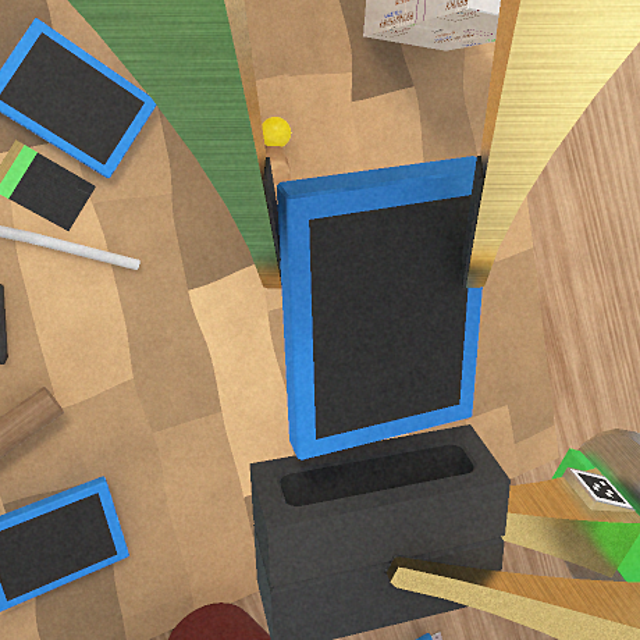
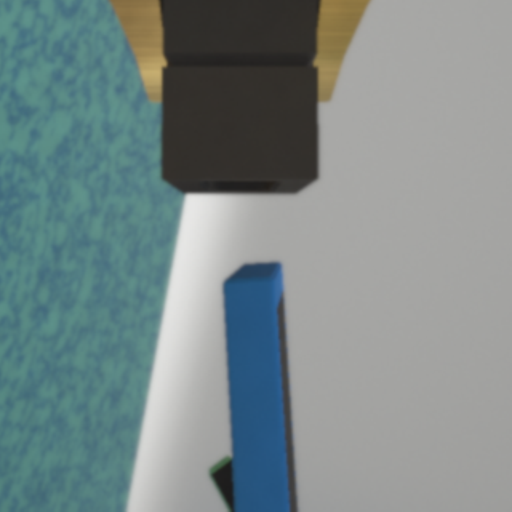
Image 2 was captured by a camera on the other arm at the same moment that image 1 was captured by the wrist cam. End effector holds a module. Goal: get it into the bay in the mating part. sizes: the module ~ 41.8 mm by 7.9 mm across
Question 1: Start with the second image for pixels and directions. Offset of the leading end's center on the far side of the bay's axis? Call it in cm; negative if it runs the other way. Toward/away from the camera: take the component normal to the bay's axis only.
0.0
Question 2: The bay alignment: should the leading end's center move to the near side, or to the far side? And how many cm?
0.0 cm
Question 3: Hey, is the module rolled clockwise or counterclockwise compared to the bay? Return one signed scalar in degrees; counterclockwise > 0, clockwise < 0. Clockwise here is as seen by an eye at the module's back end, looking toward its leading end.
4
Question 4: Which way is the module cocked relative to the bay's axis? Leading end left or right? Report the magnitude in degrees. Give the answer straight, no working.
Left, 3°
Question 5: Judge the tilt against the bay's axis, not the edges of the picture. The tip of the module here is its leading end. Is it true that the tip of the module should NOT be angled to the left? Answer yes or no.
yes
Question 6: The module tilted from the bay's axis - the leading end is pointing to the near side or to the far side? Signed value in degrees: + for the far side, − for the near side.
-1
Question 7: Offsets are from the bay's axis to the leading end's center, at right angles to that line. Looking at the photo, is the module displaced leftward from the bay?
No
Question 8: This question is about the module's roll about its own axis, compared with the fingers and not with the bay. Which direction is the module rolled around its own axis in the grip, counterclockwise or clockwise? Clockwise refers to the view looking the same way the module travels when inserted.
Counterclockwise
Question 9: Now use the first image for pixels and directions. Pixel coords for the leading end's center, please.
(382, 428)
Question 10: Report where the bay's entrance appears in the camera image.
(378, 471)
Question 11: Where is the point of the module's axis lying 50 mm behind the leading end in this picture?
(386, 226)
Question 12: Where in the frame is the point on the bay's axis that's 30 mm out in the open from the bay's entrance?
(380, 360)
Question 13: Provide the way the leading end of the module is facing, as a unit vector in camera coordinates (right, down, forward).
[0.00, 0.89, 0.46]
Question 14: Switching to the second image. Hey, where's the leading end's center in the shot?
(255, 269)
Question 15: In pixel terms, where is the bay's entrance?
(240, 188)
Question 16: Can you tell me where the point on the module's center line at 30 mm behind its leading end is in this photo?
(266, 451)
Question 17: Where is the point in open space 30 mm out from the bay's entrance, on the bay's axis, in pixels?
(240, 366)
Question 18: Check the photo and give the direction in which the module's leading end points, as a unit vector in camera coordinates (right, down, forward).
[-0.06, -0.99, 0.14]
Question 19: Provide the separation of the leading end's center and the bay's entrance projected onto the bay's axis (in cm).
1.4 cm
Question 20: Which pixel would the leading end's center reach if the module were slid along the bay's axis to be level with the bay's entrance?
(255, 188)
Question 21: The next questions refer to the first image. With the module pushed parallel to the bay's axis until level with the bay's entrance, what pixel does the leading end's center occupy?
(381, 478)
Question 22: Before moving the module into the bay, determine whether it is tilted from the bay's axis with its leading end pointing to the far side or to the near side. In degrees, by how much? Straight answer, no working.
Far side, 4°
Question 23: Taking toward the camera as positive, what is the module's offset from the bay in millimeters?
3 mm
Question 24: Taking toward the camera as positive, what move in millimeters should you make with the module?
-3 mm
